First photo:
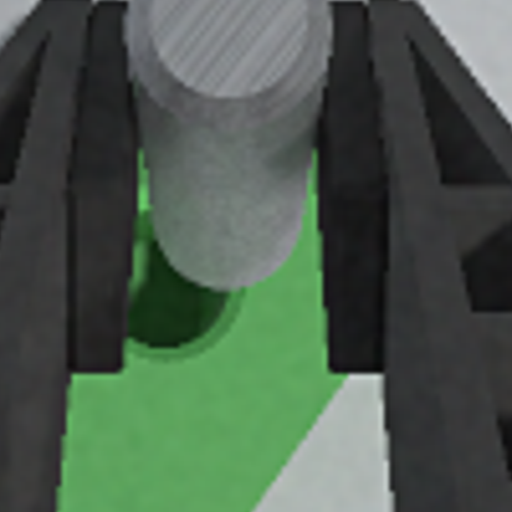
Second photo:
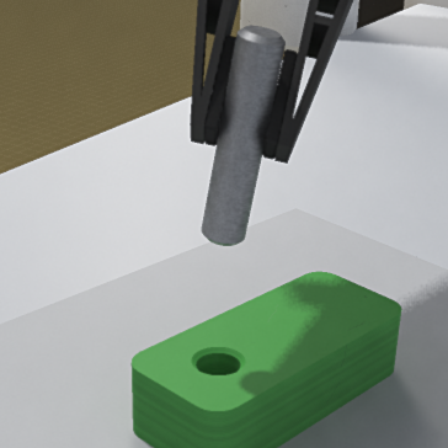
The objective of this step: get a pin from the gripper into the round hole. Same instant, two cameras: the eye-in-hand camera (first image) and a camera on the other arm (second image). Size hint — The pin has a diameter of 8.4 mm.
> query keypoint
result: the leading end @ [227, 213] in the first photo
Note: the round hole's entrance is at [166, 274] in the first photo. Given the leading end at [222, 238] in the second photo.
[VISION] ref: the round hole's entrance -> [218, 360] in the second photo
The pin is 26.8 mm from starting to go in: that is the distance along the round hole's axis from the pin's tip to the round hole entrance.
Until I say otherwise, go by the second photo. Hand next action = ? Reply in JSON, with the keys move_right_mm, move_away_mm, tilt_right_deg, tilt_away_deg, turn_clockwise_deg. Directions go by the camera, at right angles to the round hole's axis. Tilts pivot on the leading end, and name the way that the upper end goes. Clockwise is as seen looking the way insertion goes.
{"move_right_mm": -0.1, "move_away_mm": -0.9, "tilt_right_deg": -9, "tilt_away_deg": 1, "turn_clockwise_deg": 0}
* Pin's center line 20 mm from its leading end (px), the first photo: [228, 130]
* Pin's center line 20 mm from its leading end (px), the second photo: [241, 139]
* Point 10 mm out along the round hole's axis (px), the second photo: [219, 317]
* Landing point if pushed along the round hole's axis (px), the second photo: [219, 358]
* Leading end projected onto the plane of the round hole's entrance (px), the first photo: [165, 289]
